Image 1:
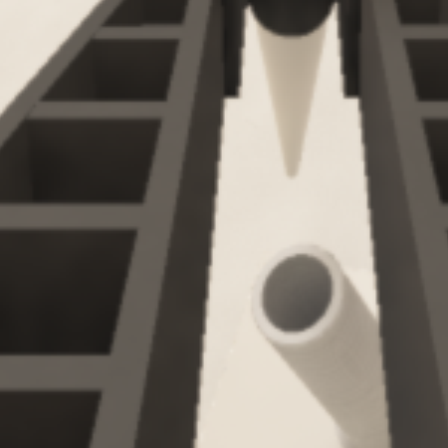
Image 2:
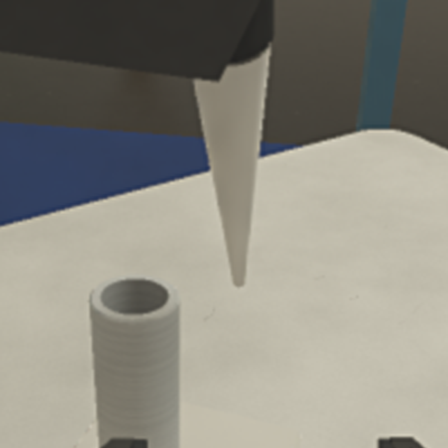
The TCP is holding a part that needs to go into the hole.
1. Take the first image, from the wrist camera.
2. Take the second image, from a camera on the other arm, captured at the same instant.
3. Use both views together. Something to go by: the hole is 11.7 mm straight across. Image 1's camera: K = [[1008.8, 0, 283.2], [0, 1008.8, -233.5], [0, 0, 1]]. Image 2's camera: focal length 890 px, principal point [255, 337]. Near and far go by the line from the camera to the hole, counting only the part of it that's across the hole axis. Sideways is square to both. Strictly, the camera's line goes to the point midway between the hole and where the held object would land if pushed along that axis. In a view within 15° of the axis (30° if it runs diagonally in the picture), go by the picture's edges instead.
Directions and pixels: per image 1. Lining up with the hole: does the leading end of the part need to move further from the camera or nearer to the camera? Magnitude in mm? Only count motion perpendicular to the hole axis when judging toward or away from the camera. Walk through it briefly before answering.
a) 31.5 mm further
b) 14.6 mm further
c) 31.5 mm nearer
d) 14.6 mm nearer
Image 1: tip at [291, 172], hole at [296, 292]
Image 2: tip at [239, 282], hole at [134, 296]
Let g be the gap along the axis, d the offset away from image 1's camera, and s the offset to the right in image 1
s ≈ 9.9 mm
In image 1 it looks 13.9 mm out along the axis: 0.51 g + 0.86 d - 0.05 s = 13.9
In image 2 it looks 1.9 mm out along the axis: 0.85 g + 0.24 d - 0.47 s = 1.9
Solving: g = 3.6 mm, d = 14.6 mm
Answer: d
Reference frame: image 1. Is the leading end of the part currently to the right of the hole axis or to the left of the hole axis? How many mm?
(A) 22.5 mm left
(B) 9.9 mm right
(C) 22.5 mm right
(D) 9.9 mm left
B
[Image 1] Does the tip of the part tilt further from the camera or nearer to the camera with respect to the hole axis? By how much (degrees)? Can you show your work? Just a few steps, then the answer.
Tip at [291, 172]
30 mm back along its center line: [291, 73]
If it were straight, that would be at [224, 68]
The difference has a component of 37.5 px nearer to the camera
At about 5.36 px/mm, that's 37.5 / 5.36 = 7.0 mm
Its upper end leans asin(7.0 / 30) = 13° that way, so its tip points further from the camera
Answer: 13 degrees further
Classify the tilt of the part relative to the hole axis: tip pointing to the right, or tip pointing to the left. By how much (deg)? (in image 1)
14 degrees left
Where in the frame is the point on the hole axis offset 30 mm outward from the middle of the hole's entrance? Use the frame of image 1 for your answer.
[224, 194]
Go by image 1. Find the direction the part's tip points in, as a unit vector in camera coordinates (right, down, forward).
[0.01, 0.74, 0.67]
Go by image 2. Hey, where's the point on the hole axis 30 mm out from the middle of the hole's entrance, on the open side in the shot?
[129, 127]
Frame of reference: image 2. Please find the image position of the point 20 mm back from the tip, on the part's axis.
[235, 196]
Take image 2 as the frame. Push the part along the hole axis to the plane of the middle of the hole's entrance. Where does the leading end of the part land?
[238, 300]
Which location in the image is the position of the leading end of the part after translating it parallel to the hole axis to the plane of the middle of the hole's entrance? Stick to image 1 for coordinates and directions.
[299, 183]
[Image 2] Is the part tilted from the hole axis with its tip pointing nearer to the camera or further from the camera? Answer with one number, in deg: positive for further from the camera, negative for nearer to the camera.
+19
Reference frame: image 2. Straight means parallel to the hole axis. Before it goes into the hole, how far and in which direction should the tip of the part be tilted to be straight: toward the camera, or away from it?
19° toward the camera
